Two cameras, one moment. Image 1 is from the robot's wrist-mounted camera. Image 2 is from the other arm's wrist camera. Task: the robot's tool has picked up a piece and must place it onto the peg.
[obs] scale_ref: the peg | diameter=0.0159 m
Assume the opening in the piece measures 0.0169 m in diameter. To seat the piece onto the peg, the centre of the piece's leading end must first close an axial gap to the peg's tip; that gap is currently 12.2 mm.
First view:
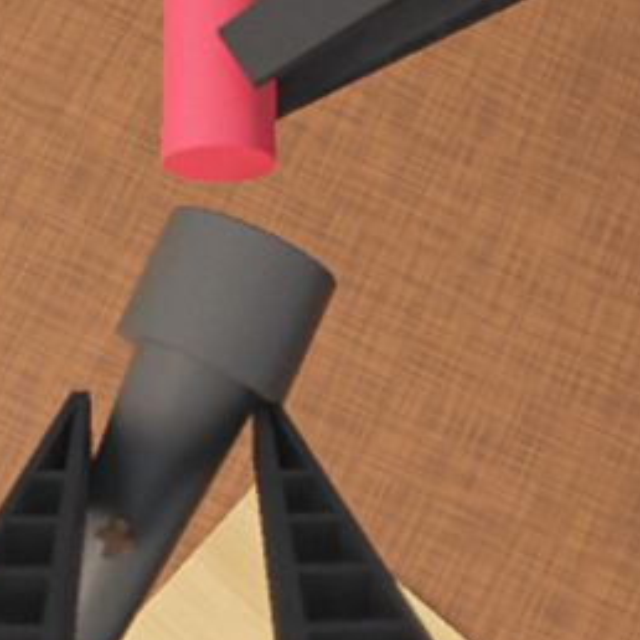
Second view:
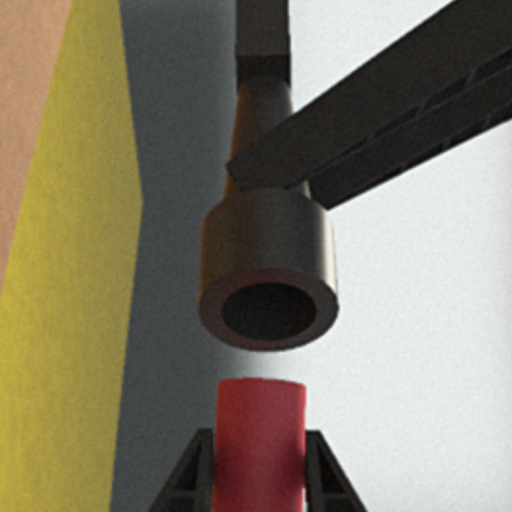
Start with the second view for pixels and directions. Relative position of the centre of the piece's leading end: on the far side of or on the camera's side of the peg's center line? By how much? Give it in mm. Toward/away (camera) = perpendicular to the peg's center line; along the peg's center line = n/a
camera's side, 4.8 mm
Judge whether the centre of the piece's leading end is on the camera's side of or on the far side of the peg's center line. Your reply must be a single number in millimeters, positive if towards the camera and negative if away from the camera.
4.8
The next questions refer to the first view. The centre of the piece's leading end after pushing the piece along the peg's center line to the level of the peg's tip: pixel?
(253, 163)
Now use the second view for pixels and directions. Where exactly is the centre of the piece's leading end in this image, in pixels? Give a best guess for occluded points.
(269, 312)
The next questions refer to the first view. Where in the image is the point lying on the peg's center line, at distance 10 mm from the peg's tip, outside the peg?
(219, 233)
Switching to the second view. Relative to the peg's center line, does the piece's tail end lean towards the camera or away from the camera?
away
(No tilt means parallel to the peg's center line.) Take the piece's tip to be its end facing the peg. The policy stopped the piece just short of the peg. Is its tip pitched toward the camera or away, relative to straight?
Its tip is pitched toward the camera.
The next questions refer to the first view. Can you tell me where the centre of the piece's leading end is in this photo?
(254, 247)
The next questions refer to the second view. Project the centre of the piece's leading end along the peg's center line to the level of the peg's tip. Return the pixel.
(266, 380)
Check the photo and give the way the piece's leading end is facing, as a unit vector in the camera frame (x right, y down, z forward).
[0.03, 0.80, -0.60]
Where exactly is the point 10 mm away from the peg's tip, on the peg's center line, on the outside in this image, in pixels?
(264, 330)
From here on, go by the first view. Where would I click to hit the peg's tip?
(219, 164)
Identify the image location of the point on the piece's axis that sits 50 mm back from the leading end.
(99, 583)
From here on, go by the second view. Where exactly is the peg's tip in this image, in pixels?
(262, 385)
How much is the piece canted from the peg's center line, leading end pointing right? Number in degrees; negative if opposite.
3
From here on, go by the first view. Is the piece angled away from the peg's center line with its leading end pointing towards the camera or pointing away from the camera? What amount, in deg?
towards, 3 deg
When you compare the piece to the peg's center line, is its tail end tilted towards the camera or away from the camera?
away
